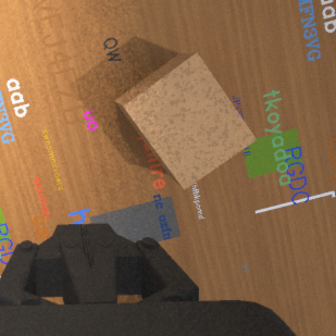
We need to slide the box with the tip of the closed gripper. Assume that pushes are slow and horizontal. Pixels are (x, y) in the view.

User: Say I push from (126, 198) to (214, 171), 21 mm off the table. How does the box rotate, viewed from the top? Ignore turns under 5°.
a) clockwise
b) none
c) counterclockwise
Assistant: c
